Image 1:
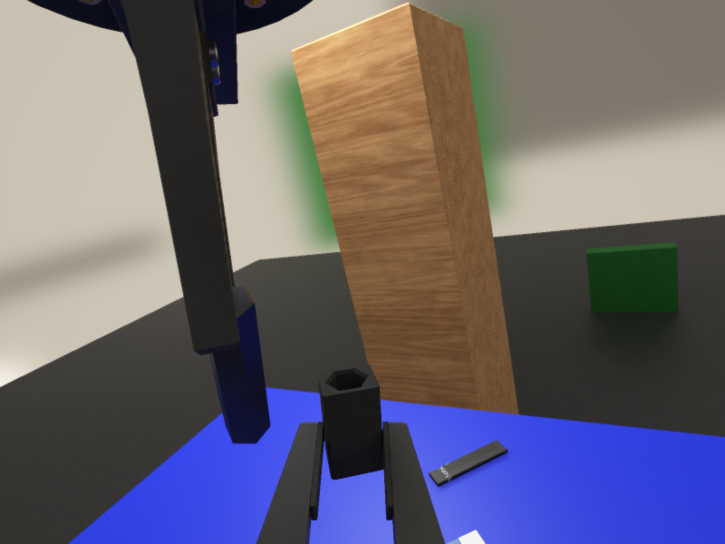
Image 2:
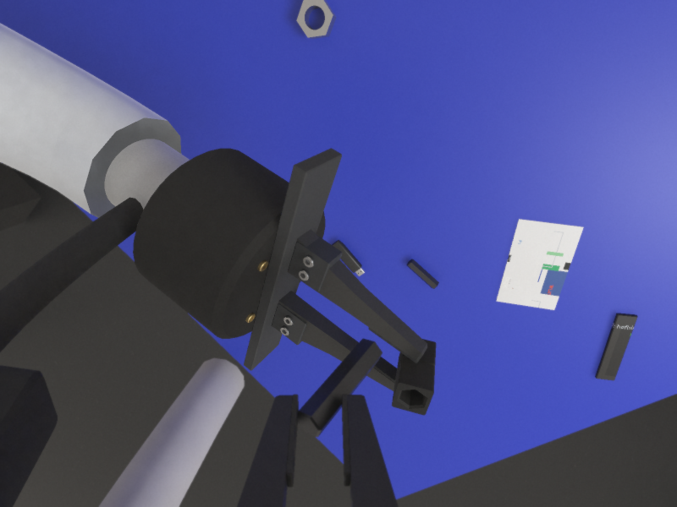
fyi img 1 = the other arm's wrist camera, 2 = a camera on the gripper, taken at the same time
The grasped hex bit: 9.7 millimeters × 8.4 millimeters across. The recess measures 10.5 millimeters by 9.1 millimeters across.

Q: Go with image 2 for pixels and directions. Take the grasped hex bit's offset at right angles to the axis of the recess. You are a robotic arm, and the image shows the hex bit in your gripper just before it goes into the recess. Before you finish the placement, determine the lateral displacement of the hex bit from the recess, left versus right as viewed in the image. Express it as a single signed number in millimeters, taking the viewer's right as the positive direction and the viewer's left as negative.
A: -17.3 mm

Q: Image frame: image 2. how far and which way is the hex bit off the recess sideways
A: 17.3 mm left

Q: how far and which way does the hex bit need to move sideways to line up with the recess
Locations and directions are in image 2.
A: 17.3 mm right

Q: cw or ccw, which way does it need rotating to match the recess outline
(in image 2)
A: ccw

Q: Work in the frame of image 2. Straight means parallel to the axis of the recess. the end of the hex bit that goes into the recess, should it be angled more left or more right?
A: left

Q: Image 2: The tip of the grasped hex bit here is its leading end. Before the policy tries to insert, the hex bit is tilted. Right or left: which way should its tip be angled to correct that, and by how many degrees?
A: Left, 21 degrees

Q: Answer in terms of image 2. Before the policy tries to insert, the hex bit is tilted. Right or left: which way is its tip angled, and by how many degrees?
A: Right, 21 degrees

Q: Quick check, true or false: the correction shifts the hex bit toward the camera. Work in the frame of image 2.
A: False
